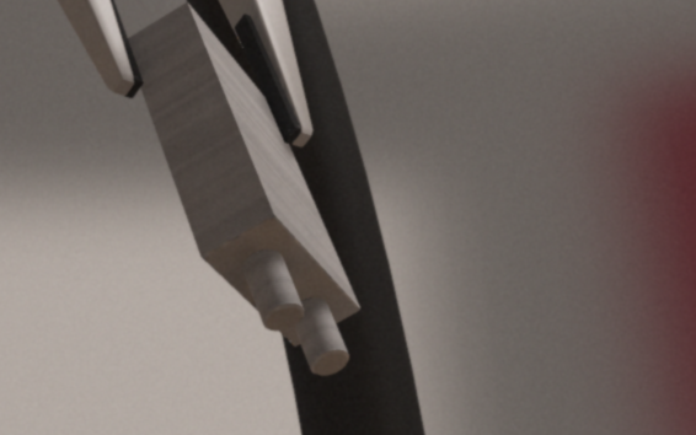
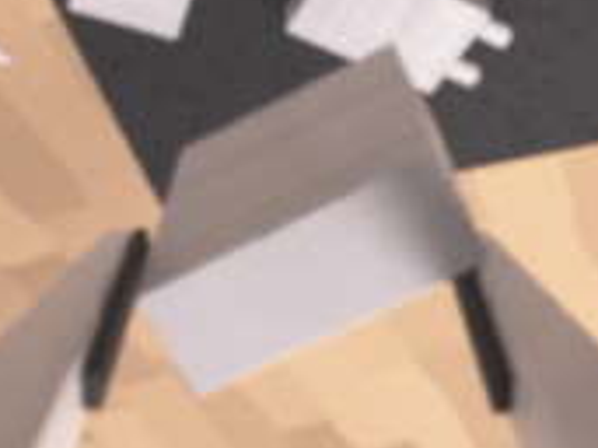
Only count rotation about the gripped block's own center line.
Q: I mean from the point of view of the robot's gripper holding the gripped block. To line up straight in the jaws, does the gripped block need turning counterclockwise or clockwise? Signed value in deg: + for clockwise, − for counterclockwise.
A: 28

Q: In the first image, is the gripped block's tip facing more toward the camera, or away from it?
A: toward
